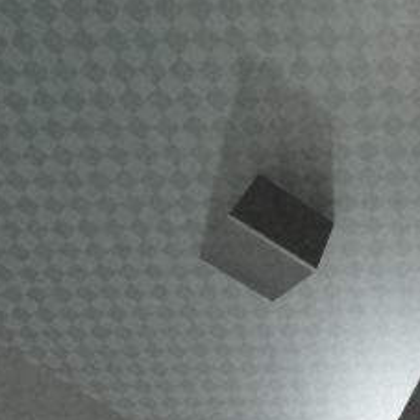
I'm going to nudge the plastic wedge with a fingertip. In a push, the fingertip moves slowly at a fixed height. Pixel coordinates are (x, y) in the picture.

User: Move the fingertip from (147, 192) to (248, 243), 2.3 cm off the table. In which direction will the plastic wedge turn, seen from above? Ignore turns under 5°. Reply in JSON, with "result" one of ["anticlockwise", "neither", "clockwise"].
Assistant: {"result": "neither"}
